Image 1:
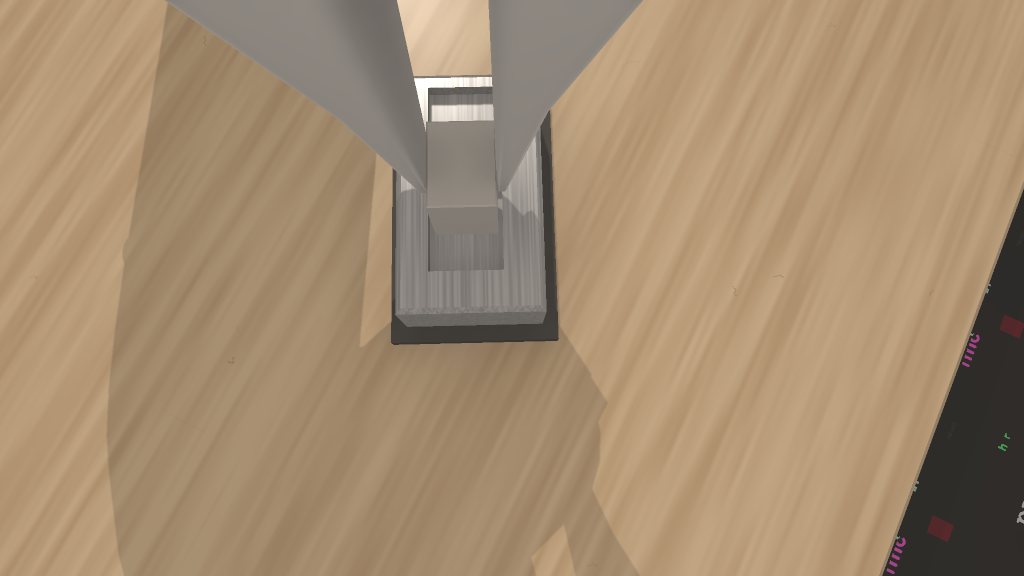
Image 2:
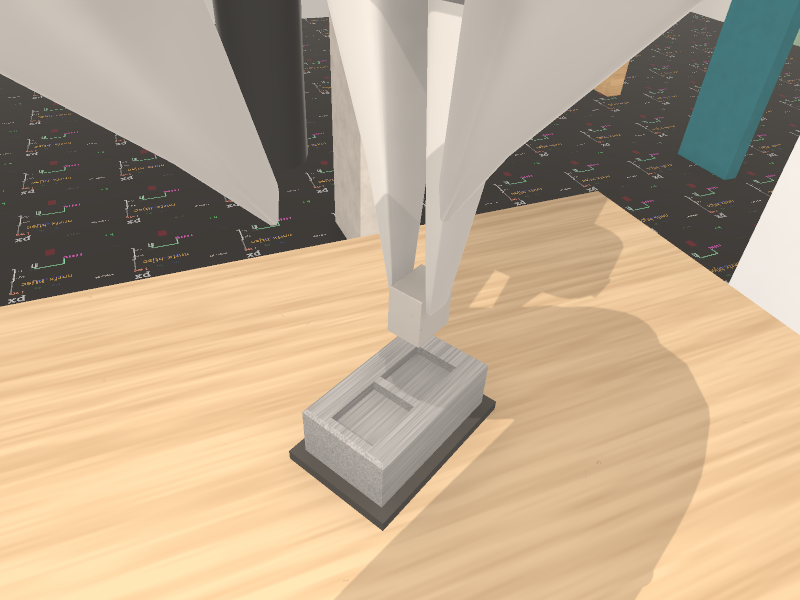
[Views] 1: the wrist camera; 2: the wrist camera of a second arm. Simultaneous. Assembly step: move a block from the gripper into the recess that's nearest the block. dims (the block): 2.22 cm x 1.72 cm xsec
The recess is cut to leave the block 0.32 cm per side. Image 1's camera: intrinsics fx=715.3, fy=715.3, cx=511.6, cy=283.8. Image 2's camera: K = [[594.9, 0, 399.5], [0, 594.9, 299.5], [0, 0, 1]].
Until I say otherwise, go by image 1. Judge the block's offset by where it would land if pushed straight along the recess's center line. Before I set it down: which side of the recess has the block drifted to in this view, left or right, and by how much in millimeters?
Right, 2 millimeters
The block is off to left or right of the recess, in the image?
Right
